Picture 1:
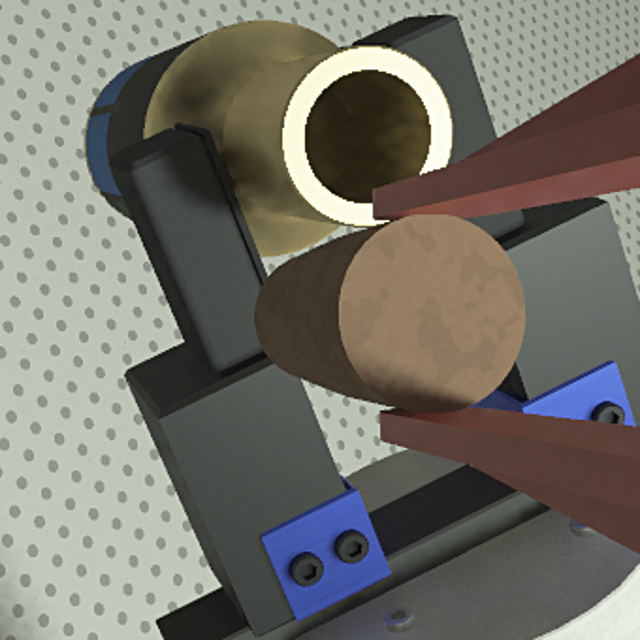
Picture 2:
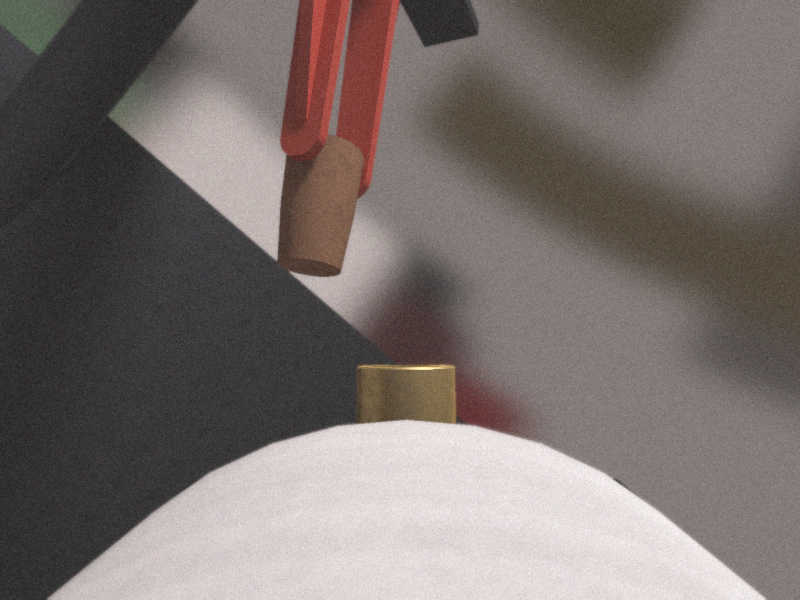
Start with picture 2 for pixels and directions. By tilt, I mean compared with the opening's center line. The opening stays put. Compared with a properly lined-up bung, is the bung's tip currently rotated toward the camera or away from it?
The tip is rotated 6° toward the camera.
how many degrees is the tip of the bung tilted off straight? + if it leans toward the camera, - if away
+6°
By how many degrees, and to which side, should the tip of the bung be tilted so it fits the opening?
6° to the right
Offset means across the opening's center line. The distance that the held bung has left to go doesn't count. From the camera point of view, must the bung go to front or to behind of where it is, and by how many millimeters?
To behind, 10.4 mm
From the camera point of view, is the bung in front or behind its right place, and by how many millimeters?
In front, 10.4 mm
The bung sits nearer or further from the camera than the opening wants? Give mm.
Nearer, 10.4 mm.
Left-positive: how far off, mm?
22.7 mm
